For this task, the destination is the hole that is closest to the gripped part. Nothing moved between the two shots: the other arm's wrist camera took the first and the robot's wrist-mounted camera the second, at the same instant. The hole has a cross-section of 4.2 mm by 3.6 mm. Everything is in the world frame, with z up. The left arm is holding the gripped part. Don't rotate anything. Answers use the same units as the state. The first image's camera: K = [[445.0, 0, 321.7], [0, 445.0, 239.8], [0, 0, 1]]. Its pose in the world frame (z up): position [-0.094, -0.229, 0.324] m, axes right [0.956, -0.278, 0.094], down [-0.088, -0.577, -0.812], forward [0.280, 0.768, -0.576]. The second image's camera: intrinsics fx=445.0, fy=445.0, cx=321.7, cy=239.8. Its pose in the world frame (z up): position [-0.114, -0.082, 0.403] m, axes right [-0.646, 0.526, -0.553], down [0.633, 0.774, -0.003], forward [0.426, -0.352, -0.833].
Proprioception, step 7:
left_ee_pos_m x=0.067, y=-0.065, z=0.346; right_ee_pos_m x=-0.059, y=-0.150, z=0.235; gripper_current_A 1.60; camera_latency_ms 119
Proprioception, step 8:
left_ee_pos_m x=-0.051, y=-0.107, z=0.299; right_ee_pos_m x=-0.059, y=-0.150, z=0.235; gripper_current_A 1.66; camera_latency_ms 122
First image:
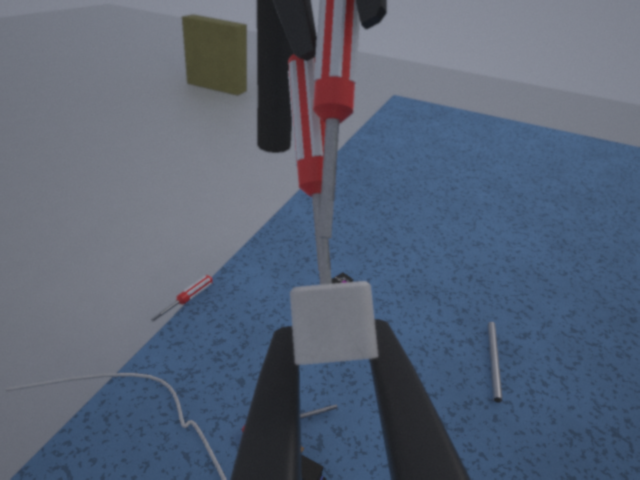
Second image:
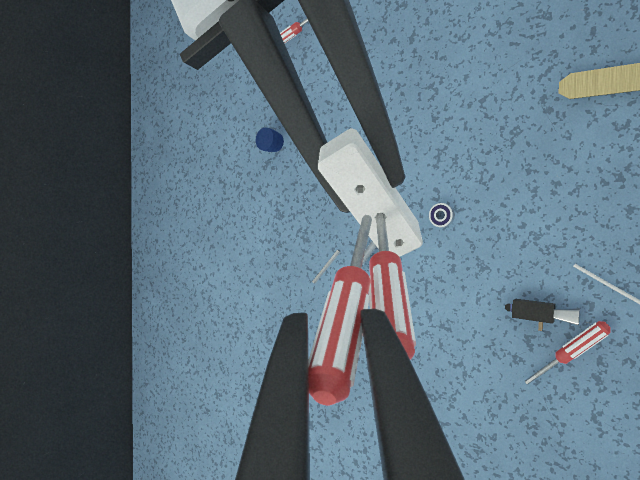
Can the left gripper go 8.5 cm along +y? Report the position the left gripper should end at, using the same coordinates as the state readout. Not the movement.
x=-0.051, y=-0.022, z=0.299
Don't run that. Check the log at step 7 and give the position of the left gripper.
x=0.067, y=-0.065, z=0.346
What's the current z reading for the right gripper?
0.235 m
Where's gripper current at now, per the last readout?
1.66 A
